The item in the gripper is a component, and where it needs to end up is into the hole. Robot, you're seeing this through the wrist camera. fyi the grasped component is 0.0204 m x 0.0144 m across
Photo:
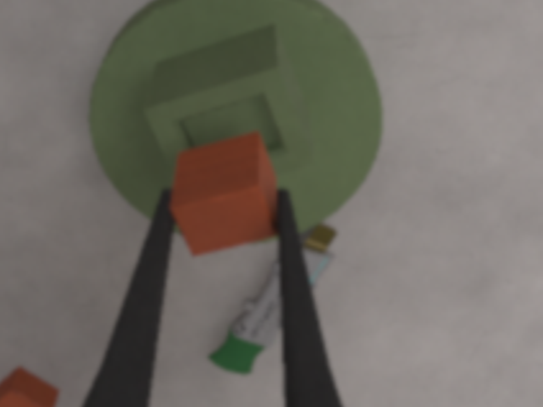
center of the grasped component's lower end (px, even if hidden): (227, 164)
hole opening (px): (230, 137)
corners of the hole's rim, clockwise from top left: (178, 124), (260, 98), (282, 150), (201, 174)
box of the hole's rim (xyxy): [178, 98, 282, 174]
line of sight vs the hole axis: 31 degrees
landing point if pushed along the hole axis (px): (229, 142)

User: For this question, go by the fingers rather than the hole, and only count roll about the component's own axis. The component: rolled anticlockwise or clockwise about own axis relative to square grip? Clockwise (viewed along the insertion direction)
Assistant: anticlockwise

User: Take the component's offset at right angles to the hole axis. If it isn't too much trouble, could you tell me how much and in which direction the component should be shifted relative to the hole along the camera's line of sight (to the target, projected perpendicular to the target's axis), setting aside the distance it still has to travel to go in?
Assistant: 1.3 mm toward the camera

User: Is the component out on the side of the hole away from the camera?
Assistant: Yes

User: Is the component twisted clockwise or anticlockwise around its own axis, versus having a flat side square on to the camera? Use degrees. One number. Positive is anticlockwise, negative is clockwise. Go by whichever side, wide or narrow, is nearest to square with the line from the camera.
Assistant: +22

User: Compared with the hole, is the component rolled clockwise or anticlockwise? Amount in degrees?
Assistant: 2 degrees clockwise
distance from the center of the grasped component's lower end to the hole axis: 1.3 mm
